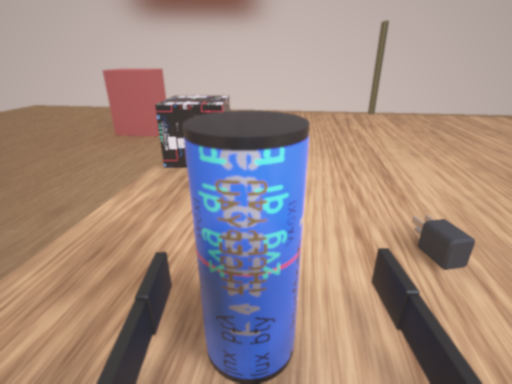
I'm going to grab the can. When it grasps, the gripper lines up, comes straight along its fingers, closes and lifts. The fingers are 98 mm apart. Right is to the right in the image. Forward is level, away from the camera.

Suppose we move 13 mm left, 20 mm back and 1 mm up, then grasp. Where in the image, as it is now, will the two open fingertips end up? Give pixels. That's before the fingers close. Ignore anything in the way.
[125, 299] and [361, 295]

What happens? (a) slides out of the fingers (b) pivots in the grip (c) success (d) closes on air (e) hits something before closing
d
